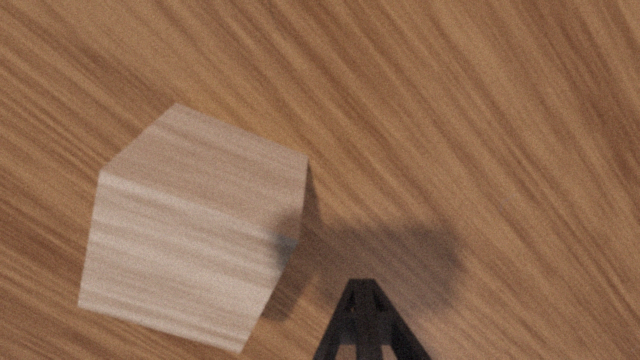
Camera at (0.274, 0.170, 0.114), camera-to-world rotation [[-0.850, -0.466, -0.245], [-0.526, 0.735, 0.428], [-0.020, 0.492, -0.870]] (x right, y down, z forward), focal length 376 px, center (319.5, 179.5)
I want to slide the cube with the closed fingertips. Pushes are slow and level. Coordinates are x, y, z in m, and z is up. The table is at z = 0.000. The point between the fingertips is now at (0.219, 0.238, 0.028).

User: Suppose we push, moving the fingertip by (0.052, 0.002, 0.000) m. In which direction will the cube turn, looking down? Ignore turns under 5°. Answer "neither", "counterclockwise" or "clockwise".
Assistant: counterclockwise

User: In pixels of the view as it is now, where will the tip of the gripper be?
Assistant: (203, 216)

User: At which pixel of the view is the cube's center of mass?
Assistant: (206, 222)
